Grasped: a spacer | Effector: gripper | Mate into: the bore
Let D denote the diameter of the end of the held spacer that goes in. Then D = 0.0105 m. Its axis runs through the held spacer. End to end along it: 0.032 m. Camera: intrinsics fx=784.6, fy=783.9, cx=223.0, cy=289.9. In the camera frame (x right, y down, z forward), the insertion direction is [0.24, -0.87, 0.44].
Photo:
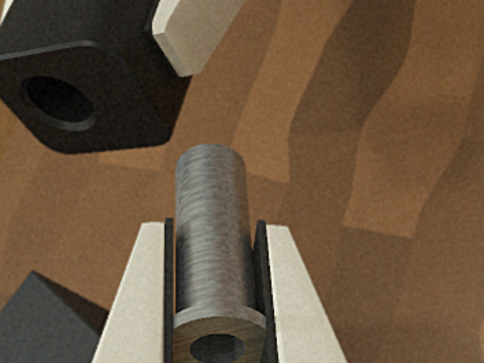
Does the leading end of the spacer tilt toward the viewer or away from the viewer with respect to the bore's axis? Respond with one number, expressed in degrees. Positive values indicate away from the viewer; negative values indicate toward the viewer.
15
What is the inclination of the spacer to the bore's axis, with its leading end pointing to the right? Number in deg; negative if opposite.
-12
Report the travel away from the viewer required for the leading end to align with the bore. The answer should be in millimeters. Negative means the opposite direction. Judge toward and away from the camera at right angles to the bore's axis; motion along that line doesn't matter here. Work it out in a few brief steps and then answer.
Leading end at [210, 169], bore at [57, 104]
Gap along the axis ≈ 10.1 mm
Pushed straight in, it lands at [226, 117]
Its miss has a component of 52.0 px toward the viewer
Scale that way ≈ 3.75 px/mm
Offset = 52.0 / 3.75 = 13.9 mm
Final answer: 13.9
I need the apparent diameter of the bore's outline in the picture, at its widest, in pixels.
71 px
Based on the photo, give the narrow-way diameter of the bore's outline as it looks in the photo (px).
39 px
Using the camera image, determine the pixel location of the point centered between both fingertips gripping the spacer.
[212, 245]
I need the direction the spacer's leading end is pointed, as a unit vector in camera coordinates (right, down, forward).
[-0.04, -0.79, 0.61]
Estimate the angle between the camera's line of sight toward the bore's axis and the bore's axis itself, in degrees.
56 degrees
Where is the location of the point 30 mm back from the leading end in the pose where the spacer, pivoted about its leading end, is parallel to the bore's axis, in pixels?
[154, 350]
